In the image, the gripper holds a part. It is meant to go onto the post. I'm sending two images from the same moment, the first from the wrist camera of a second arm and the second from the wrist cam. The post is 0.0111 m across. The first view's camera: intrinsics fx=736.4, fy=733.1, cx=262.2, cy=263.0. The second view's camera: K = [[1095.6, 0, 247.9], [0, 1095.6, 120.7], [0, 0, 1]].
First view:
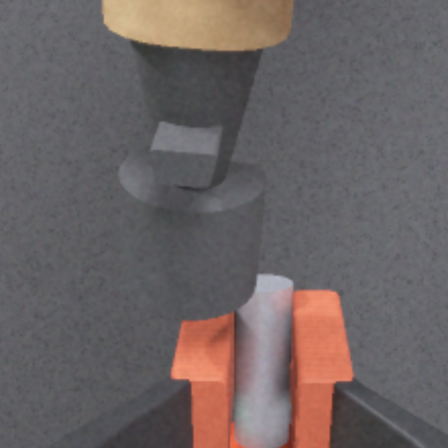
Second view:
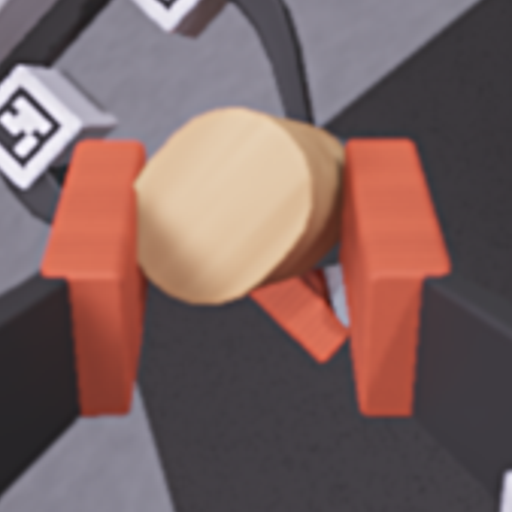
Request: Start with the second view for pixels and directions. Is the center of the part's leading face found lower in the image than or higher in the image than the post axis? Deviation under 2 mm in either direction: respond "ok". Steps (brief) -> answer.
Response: Leading end at [341, 200], post at [363, 303]
Gap along the axis ≈ 6.0 mm
Pushed straight on, it lands at [338, 193]
Its miss has a component of 109.3 px up in the image
Scale that way ≈ 5.22 px/mm
Offset = 109.3 / 5.22 = 20.9 mm
=> higher

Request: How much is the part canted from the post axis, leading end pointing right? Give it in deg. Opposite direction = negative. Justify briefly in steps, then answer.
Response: Leading end at [341, 200]
50 mm back along its center line: [266, 203]
If it were straight, that would be at [374, 271]
The difference has a component of 106.7 px left
At about 7.34 px/mm, that's 106.7 / 7.34 = 14.5 mm
Its tail end leans asin(14.5 / 50) = 17° that way, so its leading end points right
=> +17

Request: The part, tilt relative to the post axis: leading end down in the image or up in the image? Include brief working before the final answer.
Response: Leading end at [341, 200]
50 mm back along its center line: [266, 203]
If it were straight, that would be at [374, 271]
The difference has a component of 62.7 px up in the image
At about 7.19 px/mm, that's 62.7 / 7.19 = 8.7 mm
Its tail end leans asin(8.7 / 50) = 10° that way, so its leading end points down in the image
=> down

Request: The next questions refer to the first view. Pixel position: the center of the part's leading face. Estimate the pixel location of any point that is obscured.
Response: [190, 279]

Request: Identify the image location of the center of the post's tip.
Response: [263, 282]

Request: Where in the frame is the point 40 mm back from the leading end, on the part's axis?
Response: [197, 38]

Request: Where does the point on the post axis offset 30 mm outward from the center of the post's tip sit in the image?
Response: [266, 122]

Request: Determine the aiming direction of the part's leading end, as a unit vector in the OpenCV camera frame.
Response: [-0.08, 0.81, 0.58]

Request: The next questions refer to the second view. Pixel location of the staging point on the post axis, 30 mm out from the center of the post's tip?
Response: [383, 356]

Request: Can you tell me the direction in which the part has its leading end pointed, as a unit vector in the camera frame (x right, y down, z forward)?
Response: [0.29, 0.06, 0.96]

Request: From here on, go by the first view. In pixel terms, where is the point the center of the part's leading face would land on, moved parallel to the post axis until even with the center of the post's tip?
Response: [190, 313]
